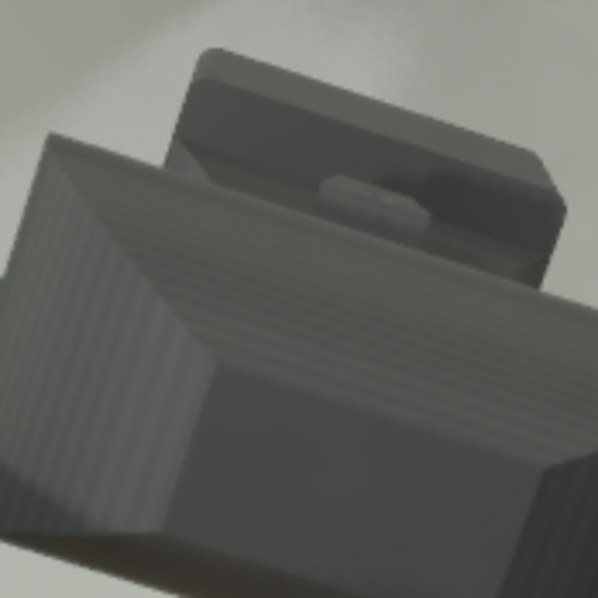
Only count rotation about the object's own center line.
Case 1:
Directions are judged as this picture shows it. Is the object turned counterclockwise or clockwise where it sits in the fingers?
clockwise
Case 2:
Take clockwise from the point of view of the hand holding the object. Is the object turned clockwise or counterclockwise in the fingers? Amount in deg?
18° clockwise
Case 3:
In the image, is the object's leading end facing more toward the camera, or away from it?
away
